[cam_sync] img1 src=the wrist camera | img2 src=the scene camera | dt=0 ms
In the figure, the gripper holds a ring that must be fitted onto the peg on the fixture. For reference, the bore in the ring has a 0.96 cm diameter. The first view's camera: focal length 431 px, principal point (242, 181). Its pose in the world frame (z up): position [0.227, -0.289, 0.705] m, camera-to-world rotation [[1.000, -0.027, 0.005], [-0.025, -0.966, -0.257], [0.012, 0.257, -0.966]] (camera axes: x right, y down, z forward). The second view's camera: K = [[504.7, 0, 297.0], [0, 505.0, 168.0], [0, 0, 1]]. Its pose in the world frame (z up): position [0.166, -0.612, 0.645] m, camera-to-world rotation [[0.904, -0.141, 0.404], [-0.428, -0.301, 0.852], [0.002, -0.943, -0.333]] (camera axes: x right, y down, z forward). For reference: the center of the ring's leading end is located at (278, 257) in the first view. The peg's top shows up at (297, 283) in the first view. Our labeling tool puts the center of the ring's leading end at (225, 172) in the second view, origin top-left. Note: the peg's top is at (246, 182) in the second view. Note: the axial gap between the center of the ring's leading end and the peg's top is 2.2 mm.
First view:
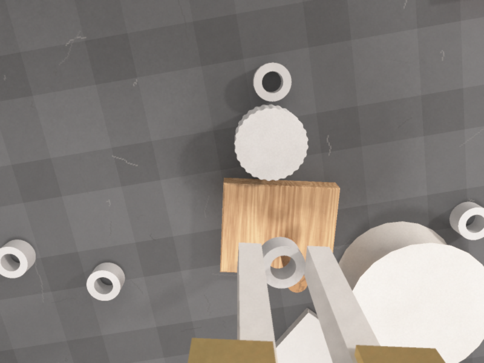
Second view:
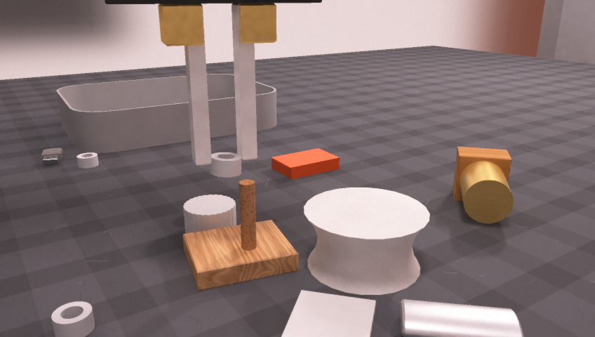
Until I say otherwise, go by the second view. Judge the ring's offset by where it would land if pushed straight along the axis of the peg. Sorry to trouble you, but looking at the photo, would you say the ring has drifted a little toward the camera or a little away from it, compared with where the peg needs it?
away

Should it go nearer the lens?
Yes

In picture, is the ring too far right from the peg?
No

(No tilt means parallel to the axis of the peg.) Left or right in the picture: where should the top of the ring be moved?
Left
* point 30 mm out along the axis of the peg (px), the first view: (309, 326)
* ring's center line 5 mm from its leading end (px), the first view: (281, 262)
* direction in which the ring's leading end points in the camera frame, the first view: [-0.10, -0.24, 0.96]
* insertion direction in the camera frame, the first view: [-0.01, -0.26, 0.97]
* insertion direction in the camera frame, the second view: [0.00, 0.94, 0.33]
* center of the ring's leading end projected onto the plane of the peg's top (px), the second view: (225, 176)
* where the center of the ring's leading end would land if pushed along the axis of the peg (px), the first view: (278, 254)
